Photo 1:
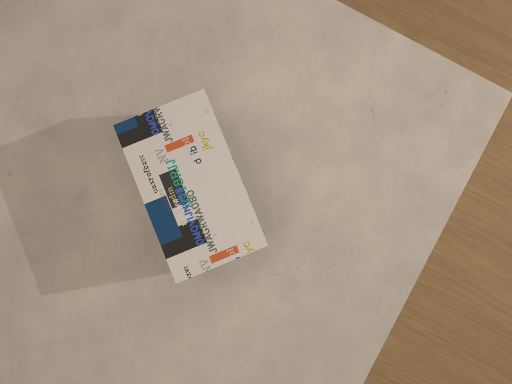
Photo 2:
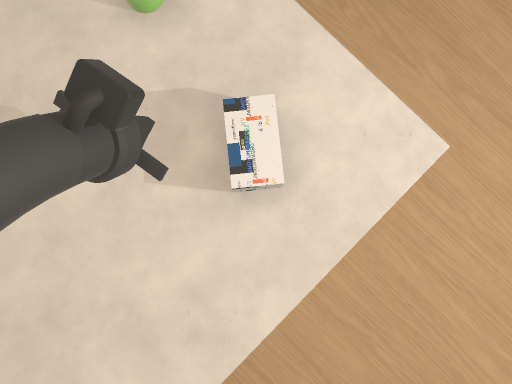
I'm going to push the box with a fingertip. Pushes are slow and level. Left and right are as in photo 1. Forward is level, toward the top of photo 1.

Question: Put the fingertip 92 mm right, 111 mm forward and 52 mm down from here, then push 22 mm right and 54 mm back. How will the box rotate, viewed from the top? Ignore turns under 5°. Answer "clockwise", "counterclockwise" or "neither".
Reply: clockwise
